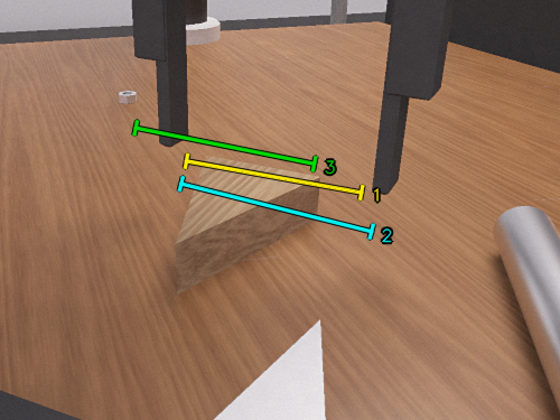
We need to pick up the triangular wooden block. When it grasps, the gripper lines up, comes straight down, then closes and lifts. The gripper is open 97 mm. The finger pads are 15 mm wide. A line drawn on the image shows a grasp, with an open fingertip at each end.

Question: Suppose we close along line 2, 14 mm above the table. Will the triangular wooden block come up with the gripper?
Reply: Yes.
